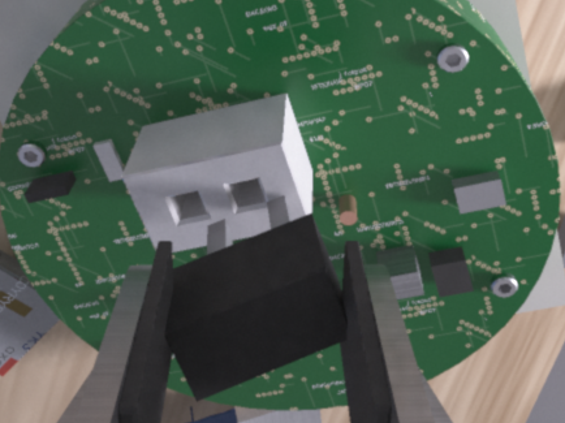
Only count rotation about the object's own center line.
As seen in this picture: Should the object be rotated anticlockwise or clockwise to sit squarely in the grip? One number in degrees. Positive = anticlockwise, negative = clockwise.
-22
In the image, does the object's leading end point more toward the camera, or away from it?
away
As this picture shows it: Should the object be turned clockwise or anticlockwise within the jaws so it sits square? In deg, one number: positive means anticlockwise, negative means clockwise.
-22
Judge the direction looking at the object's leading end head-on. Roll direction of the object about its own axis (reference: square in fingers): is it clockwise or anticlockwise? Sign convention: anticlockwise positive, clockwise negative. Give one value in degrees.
-22
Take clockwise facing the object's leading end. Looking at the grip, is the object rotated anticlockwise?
no
